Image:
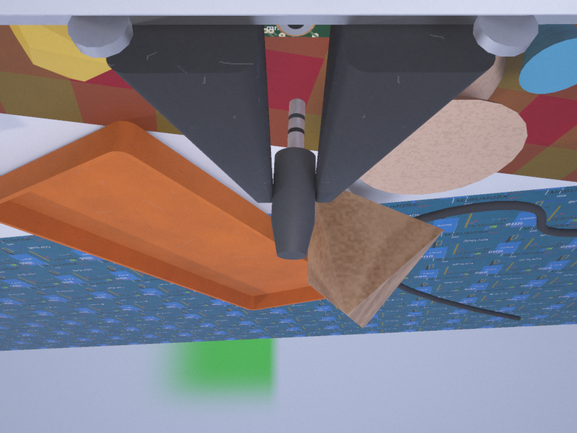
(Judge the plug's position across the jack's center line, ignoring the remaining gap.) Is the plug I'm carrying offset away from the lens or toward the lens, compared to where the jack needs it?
It's offset away from the lens.

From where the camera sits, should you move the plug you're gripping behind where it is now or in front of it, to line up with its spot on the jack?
In front

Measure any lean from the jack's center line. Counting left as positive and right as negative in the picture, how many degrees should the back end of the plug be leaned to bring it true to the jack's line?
-3°
